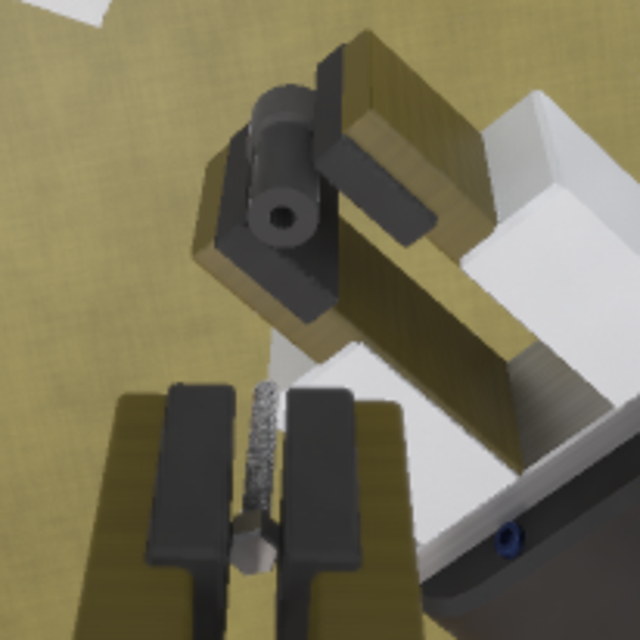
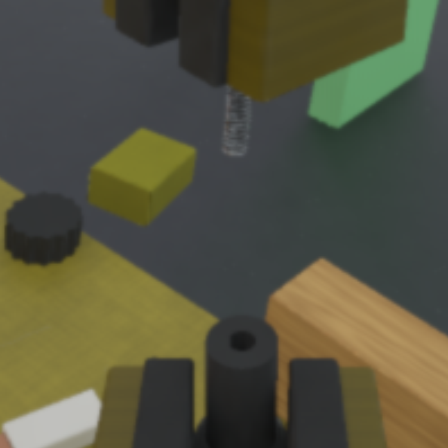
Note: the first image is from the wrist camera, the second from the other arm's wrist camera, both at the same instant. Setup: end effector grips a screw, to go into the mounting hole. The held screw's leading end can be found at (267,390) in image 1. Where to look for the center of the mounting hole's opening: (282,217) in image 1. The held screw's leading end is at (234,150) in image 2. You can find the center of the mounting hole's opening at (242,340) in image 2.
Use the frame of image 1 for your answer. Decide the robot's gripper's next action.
Tilt the screw's rear end 5° further from the camera, pivoting on its tip. Move the screw 2 mm nearer to the camera. Then guide it straight in.
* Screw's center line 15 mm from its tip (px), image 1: (257,494)
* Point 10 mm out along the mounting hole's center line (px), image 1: (277,268)
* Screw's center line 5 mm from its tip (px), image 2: (238,111)
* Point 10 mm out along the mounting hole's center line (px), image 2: (242,274)
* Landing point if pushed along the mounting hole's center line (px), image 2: (232,347)
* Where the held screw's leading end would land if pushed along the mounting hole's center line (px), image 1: (282,228)
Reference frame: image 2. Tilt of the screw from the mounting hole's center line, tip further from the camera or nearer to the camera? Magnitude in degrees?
Nearer, 3°
